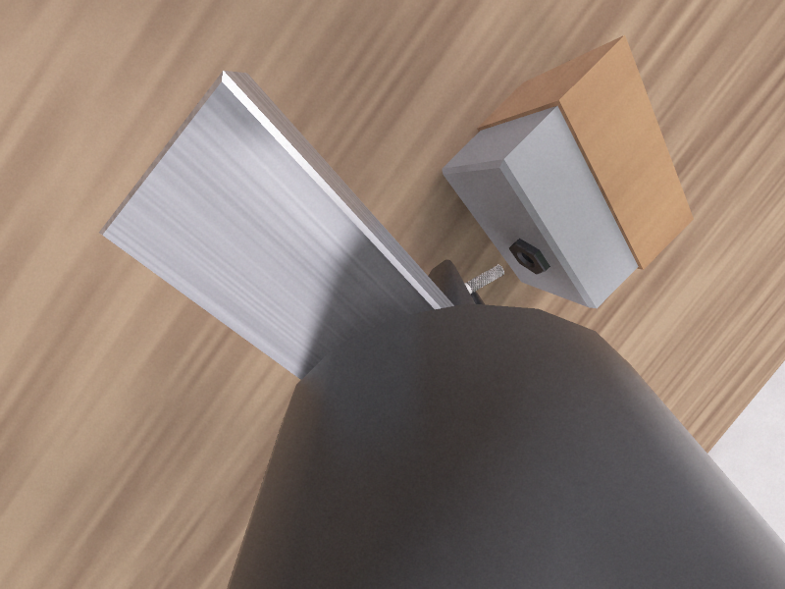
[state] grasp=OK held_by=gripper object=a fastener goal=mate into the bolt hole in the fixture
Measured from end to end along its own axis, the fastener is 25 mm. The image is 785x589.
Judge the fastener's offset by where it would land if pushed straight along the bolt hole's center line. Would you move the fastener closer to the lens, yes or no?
Yes
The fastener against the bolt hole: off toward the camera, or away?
away
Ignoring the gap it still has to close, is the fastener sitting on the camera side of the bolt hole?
No
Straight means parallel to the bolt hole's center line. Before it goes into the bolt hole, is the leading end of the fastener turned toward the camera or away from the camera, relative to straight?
away
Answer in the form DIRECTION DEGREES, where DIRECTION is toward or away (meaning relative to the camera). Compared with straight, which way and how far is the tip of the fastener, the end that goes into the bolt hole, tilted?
away 10
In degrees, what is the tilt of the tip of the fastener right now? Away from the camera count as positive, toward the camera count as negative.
+10°
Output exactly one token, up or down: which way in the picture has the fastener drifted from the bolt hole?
up
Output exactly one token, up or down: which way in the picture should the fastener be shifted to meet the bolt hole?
down
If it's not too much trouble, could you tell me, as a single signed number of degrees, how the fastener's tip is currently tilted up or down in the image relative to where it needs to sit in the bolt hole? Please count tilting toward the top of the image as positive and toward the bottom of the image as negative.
-14°
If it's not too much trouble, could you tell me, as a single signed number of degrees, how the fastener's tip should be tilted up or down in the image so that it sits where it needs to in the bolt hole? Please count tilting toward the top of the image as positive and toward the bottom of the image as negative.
+14°
